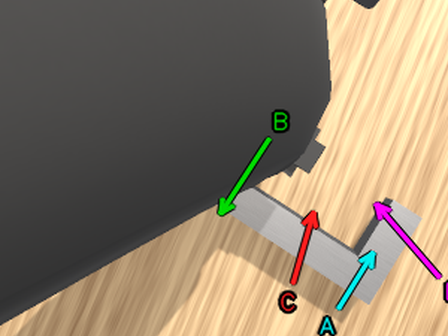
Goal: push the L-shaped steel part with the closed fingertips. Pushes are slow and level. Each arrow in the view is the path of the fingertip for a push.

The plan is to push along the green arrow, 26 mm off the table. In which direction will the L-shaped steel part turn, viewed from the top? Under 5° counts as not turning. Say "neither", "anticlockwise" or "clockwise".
anticlockwise
